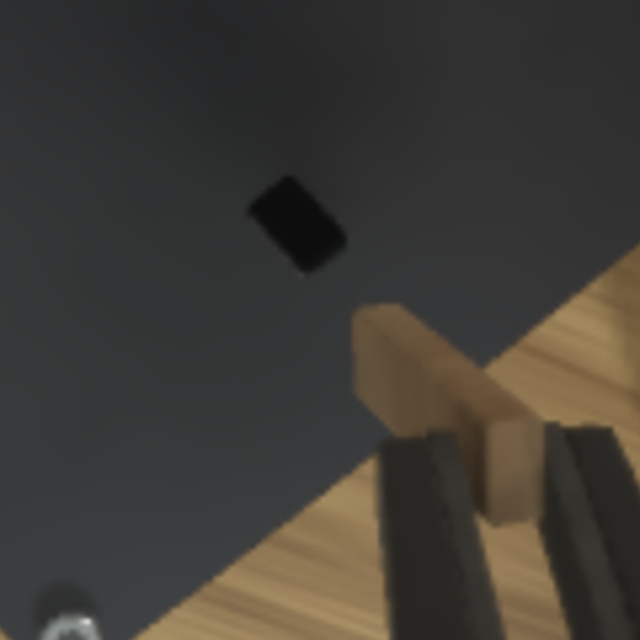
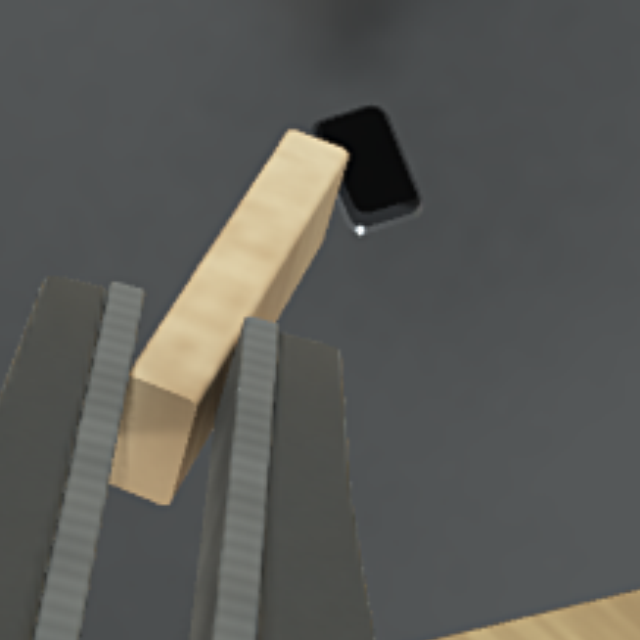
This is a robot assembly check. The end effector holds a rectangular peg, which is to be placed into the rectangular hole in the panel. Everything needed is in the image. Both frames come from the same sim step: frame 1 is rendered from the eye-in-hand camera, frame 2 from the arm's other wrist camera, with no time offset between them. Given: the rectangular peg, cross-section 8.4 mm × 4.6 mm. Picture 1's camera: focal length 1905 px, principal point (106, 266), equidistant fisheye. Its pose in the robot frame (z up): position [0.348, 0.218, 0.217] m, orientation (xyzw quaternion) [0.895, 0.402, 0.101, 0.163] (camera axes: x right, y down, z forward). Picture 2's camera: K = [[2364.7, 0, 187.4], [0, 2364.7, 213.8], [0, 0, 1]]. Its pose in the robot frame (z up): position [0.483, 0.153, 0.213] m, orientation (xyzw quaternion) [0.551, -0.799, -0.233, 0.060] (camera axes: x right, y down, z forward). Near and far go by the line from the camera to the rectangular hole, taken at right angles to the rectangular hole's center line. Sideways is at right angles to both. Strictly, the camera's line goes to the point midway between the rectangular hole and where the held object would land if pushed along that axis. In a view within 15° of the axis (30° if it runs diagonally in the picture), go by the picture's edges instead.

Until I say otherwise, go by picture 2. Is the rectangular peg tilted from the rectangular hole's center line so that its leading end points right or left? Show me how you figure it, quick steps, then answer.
Leading end at (304, 188)
30 mm back along its center line: (158, 424)
If it were straight, that would be at (245, 405)
The difference has a component of 81.7 px left
At about 16.72 px/mm, that's 81.7 / 16.72 = 4.9 mm
Its back end leans asin(4.9 / 30) = 9° that way, so its leading end points right
Answer: right
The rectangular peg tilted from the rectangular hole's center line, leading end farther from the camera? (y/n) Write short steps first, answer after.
Leading end at (304, 188)
30 mm back along its center line: (158, 424)
If it were straight, that would be at (245, 405)
The difference has a component of 45.2 px farther from the camera
At about 14.18 px/mm, that's 45.2 / 14.18 = 3.2 mm
Its back end leans asin(3.2 / 30) = 6° that way, so its leading end points closer to the camera
Answer: no
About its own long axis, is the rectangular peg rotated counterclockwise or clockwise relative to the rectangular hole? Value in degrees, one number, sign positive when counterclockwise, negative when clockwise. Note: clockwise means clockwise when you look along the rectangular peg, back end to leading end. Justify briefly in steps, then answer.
Across its leading end, its midline runs from (274, 176) to (335, 200)
Matched to the rectangular hole, that would run from (275, 194) to (333, 181)
So it's rolled about 37° clockwise
Answer: -37
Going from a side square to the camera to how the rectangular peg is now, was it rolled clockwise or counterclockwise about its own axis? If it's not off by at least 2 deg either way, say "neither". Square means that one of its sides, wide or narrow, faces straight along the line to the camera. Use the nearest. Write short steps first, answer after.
Across its leading end, its midline runs from (274, 176) to (335, 200)
Square to the camera, that would run from (276, 171) to (332, 205)
So it's rolled about 13° counterclockwise
Answer: counterclockwise
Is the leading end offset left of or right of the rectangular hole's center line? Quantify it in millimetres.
left, 4.2 mm
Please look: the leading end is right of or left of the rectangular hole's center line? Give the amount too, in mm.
left, 4.2 mm
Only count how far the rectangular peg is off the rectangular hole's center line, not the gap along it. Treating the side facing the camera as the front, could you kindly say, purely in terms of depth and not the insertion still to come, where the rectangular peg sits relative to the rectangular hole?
In front of it
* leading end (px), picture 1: (377, 350)
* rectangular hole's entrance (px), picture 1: (298, 226)
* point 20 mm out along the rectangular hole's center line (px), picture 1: (331, 307)
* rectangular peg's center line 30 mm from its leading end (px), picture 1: (506, 463)
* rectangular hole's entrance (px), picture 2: (366, 170)
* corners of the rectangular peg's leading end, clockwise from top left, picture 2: (288, 127), (350, 151), (320, 247), (260, 224)
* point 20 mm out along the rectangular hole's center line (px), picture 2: (340, 289)
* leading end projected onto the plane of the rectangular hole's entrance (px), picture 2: (331, 90)
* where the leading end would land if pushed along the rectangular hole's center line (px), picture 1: (345, 276)
